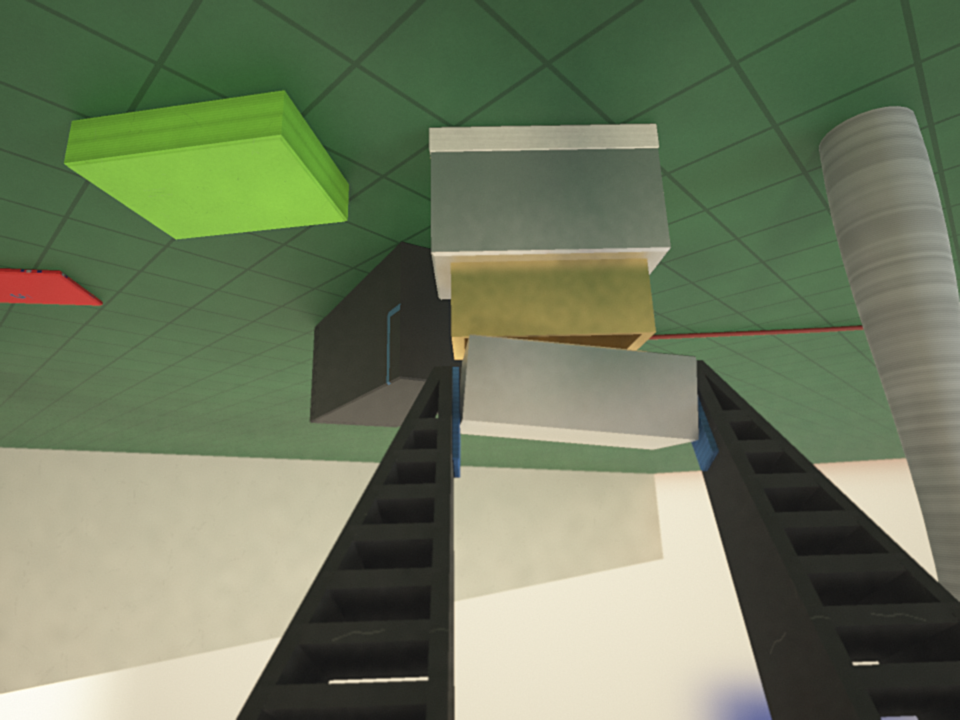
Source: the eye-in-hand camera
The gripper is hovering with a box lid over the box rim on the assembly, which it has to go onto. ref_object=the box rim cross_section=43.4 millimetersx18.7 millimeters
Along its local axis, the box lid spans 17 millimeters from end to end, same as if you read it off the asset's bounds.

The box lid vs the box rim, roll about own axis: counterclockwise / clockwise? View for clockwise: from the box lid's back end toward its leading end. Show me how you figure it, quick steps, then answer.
Across its leading end, its midline runs from [465, 348] to [672, 367]
Matched to the box rim, that would run from [465, 350] to [675, 365]
So it's rolled about 5° clockwise
So: Clockwise
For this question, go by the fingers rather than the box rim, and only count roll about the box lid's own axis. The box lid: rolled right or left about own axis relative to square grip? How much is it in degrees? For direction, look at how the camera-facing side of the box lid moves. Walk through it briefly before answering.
Across its leading end, its midline runs from [465, 348] to [672, 367]
Square in the fingers, that would run from [465, 350] to [675, 365]
So it's rolled about 5° right
So: Right, 5 deg
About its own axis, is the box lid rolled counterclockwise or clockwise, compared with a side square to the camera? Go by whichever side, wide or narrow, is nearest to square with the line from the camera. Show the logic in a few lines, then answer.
Across its leading end, its midline runs from [465, 348] to [672, 367]
Square to the camera, that would run from [466, 355] to [680, 361]
So it's rolled about 14° clockwise
So: Clockwise
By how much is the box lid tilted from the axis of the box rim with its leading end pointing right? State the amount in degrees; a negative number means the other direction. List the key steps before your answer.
Leading end at [570, 358]
10 mm back along its center line: [569, 402]
If it were straight, that would be at [573, 402]
The difference has a component of 4.6 px left
At about 4.62 px/mm, that's 4.6 / 4.62 = 1.0 mm
Its back end leans asin(1.0 / 10) = 6° that way, so its leading end points right
So: 6
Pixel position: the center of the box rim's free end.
[548, 346]
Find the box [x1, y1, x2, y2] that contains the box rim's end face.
[451, 332, 655, 359]
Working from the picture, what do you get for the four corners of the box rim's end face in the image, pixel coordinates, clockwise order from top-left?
[451, 336], [655, 332], [631, 355], [454, 359]
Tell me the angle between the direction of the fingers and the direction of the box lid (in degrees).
28 deg
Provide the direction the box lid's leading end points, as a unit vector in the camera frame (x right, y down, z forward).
[0.07, -0.97, 0.25]
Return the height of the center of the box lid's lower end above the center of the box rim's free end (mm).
3.3 mm
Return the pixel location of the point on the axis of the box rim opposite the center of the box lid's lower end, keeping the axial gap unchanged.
[549, 360]
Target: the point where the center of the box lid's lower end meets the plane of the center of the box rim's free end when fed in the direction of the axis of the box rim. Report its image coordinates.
[569, 344]
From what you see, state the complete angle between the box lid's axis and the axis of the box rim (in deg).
6 deg
